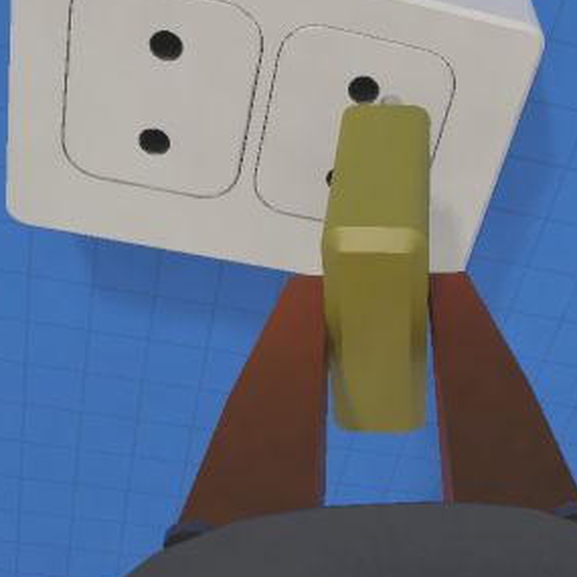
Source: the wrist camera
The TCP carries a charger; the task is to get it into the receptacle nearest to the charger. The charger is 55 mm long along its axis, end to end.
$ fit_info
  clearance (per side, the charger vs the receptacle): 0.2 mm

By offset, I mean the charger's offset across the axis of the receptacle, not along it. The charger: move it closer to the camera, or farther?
Closer
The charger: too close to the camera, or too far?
Too far
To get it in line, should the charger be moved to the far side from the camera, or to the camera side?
To the camera side, 2.9 mm.
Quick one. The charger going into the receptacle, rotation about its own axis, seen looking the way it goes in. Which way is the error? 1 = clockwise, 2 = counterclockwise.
2
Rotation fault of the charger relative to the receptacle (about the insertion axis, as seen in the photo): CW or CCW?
CCW
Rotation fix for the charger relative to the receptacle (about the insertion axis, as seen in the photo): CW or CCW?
CW
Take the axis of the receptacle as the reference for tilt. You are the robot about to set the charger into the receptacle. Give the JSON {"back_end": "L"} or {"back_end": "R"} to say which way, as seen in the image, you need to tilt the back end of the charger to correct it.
{"back_end": "R"}
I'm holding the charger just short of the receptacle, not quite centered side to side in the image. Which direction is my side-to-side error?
Rightward.
